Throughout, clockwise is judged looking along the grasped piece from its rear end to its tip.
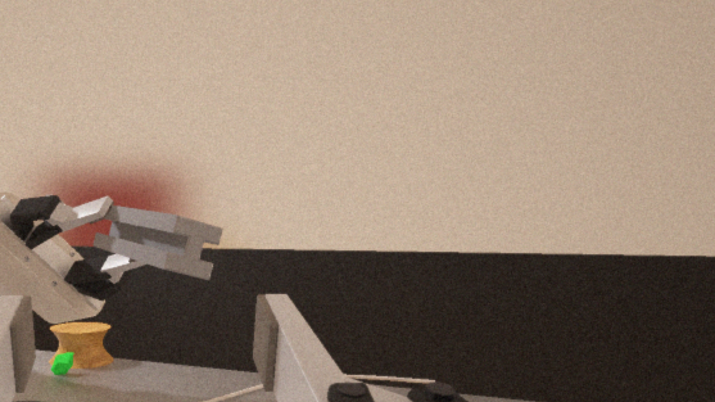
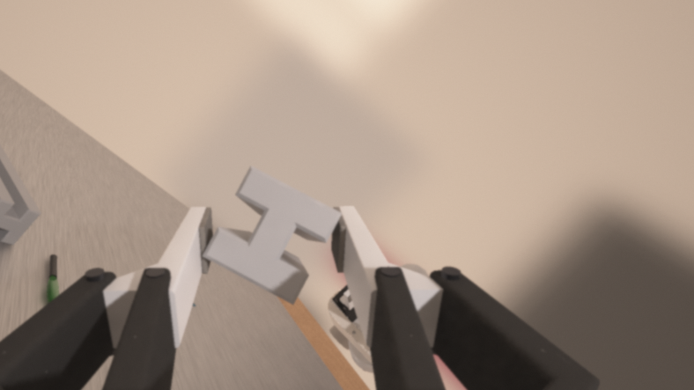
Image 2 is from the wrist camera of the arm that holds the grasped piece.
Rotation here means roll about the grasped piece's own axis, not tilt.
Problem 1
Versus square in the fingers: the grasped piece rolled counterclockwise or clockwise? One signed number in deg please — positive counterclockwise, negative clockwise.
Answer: -28
